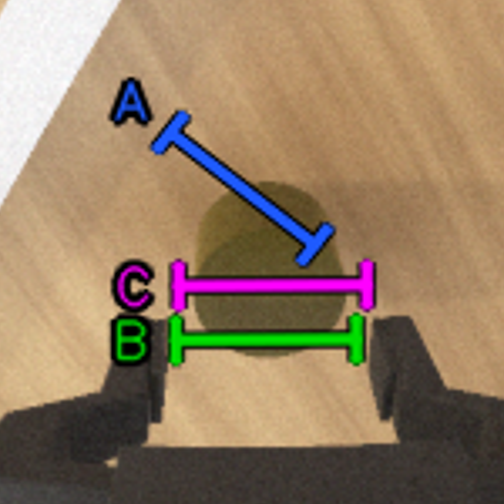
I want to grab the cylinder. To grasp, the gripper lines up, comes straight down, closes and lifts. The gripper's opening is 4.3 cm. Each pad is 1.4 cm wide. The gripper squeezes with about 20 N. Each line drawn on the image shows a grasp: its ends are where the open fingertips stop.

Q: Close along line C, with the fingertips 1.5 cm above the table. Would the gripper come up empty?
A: No
